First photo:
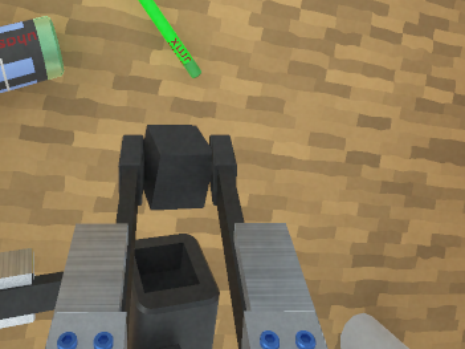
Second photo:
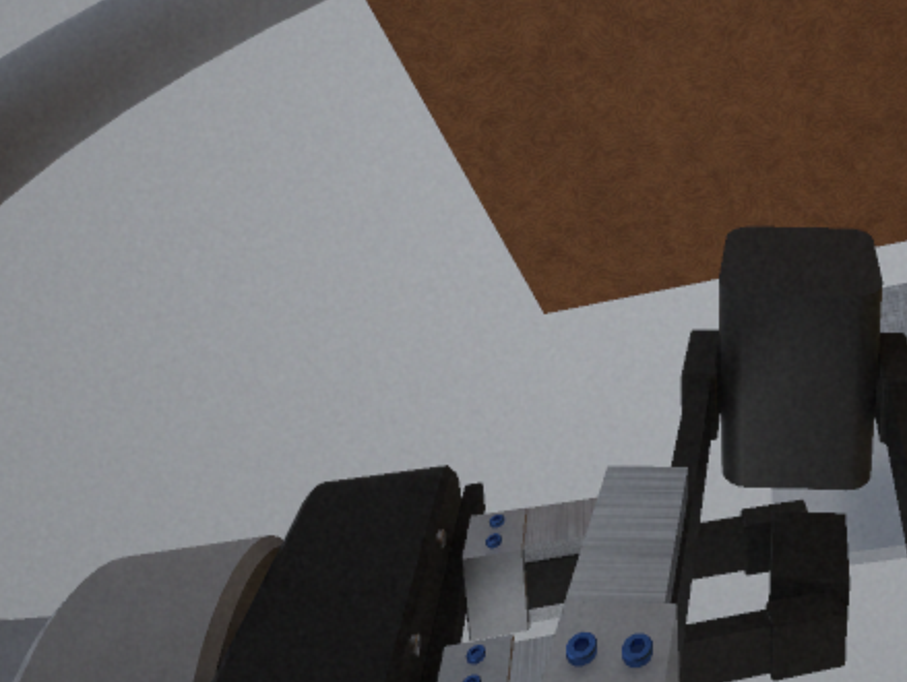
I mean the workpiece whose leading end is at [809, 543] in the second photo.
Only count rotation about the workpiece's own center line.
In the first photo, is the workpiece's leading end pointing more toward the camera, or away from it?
Away
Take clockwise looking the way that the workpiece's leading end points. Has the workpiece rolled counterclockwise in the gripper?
Yes
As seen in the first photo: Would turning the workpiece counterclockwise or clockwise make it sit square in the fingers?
Clockwise
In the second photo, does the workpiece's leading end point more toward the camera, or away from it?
Toward
